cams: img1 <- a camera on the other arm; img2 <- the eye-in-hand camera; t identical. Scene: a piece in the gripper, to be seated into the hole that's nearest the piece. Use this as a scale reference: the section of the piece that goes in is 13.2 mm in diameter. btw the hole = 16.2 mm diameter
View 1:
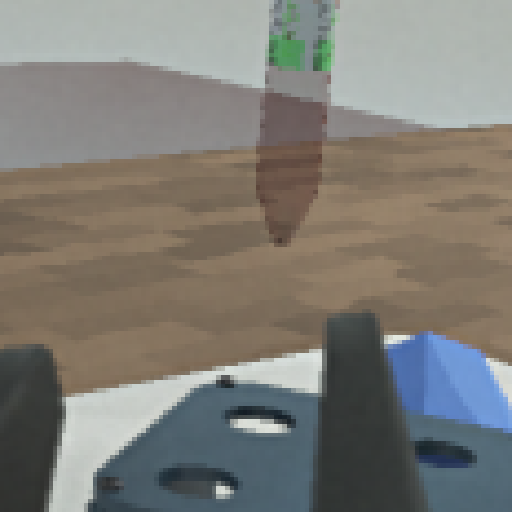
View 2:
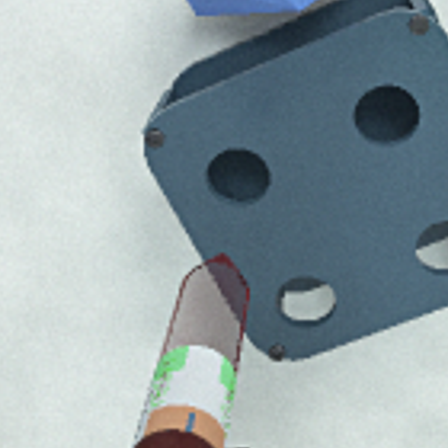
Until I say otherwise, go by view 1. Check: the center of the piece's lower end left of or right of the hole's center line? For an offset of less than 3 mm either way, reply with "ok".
ok
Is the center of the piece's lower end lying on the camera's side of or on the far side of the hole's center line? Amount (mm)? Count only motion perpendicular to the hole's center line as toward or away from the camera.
0 mm
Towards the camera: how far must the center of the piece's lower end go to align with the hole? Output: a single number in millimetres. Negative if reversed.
0
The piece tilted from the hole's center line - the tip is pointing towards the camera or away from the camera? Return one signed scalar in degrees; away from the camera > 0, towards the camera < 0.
0
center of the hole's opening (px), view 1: (259, 418)
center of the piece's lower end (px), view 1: (280, 243)
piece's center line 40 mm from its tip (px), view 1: (300, 51)
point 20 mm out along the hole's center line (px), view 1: (268, 331)
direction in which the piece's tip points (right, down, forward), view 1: [-0.11, 0.95, 0.29]
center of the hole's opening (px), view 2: (238, 178)
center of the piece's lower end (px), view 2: (222, 260)
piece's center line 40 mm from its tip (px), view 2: (192, 392)
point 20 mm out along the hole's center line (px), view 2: (229, 215)
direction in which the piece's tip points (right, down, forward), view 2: [0.00, -0.37, 0.93]
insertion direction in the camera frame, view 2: [0.00, -0.37, 0.93]
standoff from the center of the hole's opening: 39 mm
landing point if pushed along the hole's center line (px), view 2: (241, 177)
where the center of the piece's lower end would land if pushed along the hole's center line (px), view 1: (262, 419)
